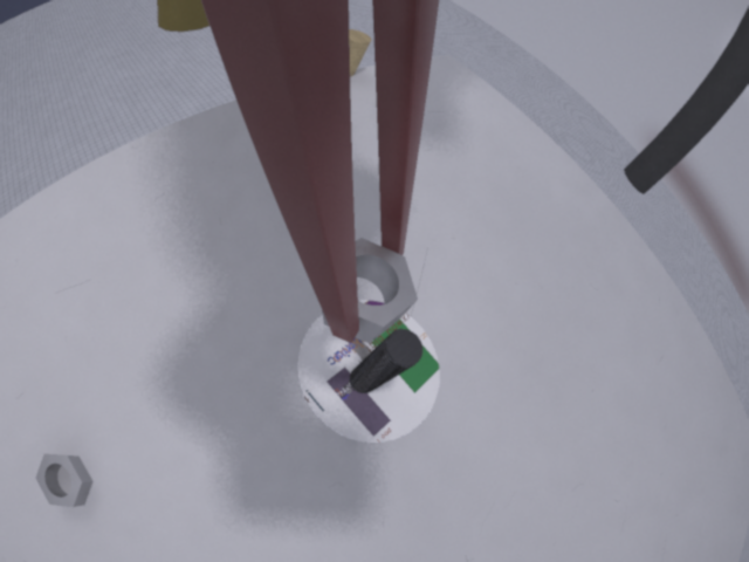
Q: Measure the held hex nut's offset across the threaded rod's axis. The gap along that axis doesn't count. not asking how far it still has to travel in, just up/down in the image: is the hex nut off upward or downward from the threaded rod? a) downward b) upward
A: b
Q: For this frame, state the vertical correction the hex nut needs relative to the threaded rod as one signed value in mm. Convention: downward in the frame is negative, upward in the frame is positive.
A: -7 mm
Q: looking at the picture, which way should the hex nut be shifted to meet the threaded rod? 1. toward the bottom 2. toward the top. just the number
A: 1
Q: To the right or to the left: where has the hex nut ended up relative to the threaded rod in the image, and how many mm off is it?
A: To the left, 24 mm
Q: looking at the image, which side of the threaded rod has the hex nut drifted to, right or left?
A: left
